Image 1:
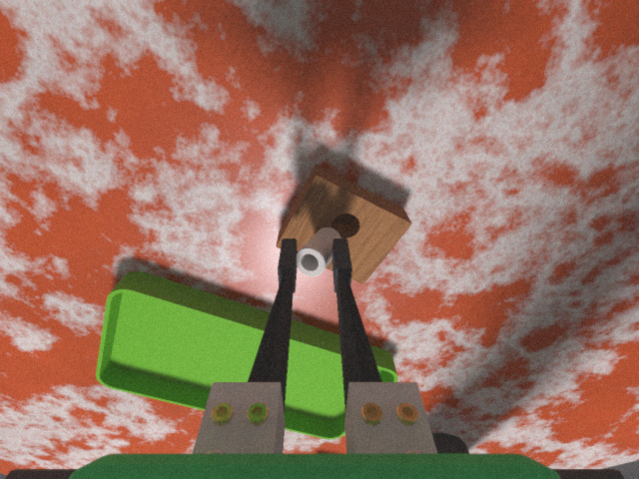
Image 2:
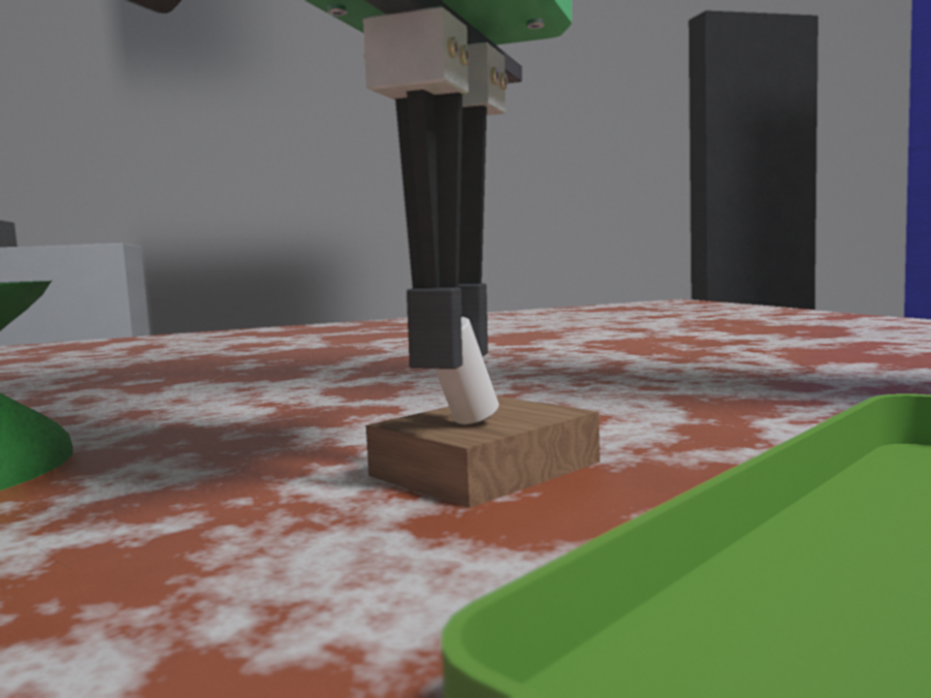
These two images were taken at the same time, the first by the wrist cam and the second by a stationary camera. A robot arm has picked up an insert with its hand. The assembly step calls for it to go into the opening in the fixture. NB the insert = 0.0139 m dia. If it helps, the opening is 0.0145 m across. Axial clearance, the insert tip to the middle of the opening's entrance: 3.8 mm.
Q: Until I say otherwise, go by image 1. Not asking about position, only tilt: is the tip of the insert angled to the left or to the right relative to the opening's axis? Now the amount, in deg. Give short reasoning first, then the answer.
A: Tip at [328, 240]
20 mm back along its center line: [315, 255]
If it were straight, that would be at [329, 264]
The difference has a component of 13.4 px to the left
At about 2.21 px/mm, that's 13.4 / 2.21 = 6.1 mm
Its rear end leans asin(6.1 / 20) = 18° that way, so its tip points to the right
So: 18° right
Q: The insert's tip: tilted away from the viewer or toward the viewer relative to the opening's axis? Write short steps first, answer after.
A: Tip at [328, 240]
20 mm back along its center line: [315, 255]
If it were straight, that would be at [329, 264]
The difference has a component of 7.9 px toward the viewer
At about 1.8 px/mm, that's 7.9 / 1.8 = 4.4 mm
Its rear end leans asin(4.4 / 20) = 13° that way, so its tip points away from the viewer
So: away
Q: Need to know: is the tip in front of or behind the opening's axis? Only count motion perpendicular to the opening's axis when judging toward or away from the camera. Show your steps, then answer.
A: Image 1: tip at [328, 240], opening at [345, 226]
Image 2: tip at [475, 410], opening at [466, 416]
Let g be the gap along the axis, d the offset away from image 1's camera, and s the offset to the right in image 1
s ≈ -9.5 mm
In image 1 it looks 5.6 mm out along the axis: 0.51 g + 0.86 d + 0.05 s = 5.6
In image 2 it looks 1.5 mm out along the axis: 0.98 g - 0.04 d + 0.21 s = 1.5
Solving: g = 3.8 mm, d = 4.8 mm
So: behind
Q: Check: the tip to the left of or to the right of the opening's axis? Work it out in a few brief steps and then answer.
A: Tip at [328, 240], opening at [345, 226]
Gap along the axis ≈ 3.8 mm
Pushed straight in, it lands at [328, 236]
Its miss has a component of 18.6 px to the left
Scale that way ≈ 1.96 px/mm
Offset = 18.6 / 1.96 = 9.5 mm
So: left
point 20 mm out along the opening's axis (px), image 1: [349, 248]
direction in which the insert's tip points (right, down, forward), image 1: [0.33, -0.35, 0.88]
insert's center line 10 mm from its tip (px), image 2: [464, 381]
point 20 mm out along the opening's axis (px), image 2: [463, 352]
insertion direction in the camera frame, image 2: [0.05, 0.99, 0.12]
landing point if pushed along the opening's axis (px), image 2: [476, 423]
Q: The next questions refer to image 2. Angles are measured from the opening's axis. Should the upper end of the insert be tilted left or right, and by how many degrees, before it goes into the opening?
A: Right, 16 degrees
